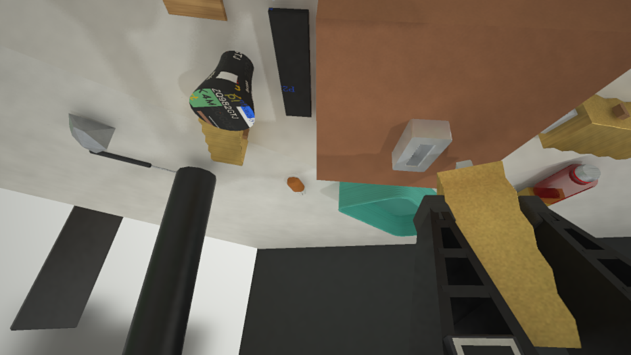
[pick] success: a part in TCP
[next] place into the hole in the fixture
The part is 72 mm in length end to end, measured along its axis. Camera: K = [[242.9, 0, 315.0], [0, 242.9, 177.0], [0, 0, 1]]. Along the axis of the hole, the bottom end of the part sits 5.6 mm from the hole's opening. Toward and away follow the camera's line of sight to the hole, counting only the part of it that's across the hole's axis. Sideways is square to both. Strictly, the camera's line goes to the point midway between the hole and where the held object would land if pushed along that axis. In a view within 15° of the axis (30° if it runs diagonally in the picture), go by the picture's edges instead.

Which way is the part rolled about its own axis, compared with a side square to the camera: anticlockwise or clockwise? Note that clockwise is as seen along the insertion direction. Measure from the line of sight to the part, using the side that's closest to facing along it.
clockwise

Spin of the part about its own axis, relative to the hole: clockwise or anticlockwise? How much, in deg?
anticlockwise, 23 degrees

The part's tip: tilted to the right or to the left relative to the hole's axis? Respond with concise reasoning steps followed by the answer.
Tip at (461,171)
50 mm back along its center line: (498,276)
If it were straight, that would be at (481,276)
The difference has a component of 15.9 px to the right
At about 2.92 px/mm, that's 15.9 / 2.92 = 5.4 mm
Its rear end leans asin(5.4 / 50) = 6° that way, so its tip points to the left
Final answer: left

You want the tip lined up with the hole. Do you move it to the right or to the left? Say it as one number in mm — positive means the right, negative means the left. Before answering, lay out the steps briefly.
Tip at (461,171), hole at (418,156)
Gap along the axis ≈ 5.6 mm
Pushed straight in, it lands at (459,161)
Its miss has a component of 39.5 px to the right
Scale that way ≈ 2.18 px/mm
Offset = 39.5 / 2.18 = 18.1 mm
Final answer: -18.1

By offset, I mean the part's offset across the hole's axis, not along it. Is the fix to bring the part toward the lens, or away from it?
Toward the lens, 11.9 mm.

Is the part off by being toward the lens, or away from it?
Away from the lens, 11.9 mm.

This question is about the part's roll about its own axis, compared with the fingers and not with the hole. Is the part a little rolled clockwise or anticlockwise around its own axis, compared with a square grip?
anticlockwise

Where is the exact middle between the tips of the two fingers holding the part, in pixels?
(471,208)

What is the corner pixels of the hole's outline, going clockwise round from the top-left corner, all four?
(420,144), (434,145), (417,166), (405,165)

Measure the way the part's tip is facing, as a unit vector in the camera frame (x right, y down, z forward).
[0.00, -0.87, 0.50]

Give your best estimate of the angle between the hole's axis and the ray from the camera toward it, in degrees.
61 degrees

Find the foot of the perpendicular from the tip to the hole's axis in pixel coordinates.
(420,166)
